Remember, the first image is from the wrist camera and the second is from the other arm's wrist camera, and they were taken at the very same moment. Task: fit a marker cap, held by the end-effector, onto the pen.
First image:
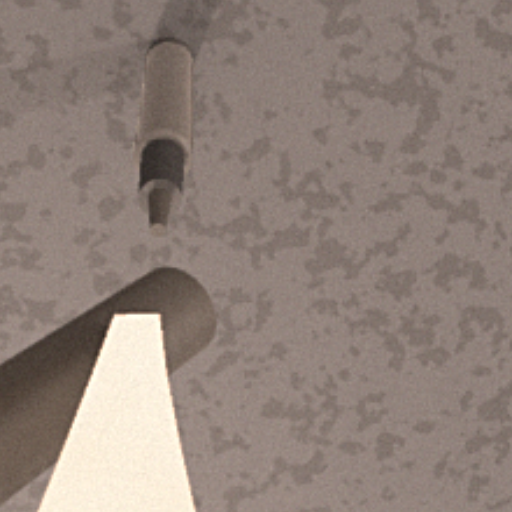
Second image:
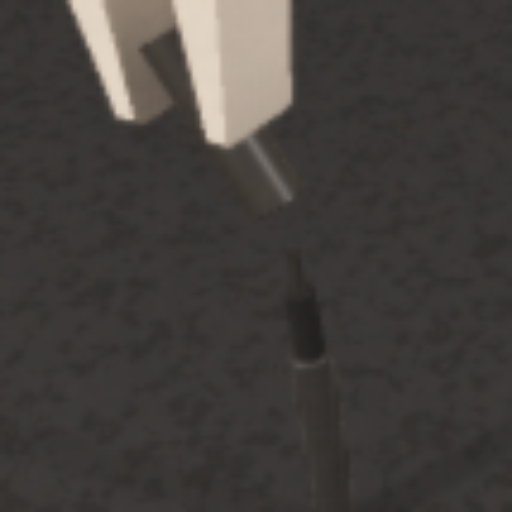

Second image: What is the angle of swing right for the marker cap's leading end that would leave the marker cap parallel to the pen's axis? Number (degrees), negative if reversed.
-22.3

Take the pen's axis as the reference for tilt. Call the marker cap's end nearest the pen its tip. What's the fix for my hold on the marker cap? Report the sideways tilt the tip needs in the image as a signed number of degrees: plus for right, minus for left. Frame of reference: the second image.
-22.3°

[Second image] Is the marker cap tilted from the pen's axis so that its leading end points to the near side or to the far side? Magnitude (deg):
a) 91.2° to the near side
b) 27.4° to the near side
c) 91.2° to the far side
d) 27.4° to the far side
b

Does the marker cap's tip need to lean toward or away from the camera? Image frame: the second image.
It needs to lean away from the camera.

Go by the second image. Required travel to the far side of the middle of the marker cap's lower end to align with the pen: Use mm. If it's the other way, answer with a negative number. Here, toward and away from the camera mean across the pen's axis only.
4.3

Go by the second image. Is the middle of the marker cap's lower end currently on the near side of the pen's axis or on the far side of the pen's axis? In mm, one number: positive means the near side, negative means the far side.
4.3
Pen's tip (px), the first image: (157, 230)
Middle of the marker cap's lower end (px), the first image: (177, 309)
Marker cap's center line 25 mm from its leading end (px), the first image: (13, 423)
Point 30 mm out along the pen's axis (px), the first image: (148, 360)
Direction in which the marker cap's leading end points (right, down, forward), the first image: [0.39, -0.26, 0.88]
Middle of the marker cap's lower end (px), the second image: (278, 205)
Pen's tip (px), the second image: (292, 248)
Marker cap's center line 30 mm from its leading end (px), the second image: (180, 53)
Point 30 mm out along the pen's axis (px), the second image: (268, 107)
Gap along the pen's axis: 13.2 mm
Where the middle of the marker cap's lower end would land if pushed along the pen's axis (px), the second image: (288, 265)
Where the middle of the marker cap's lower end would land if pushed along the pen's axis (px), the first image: (179, 257)

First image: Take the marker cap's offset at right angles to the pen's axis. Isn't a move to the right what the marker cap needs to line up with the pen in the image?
No
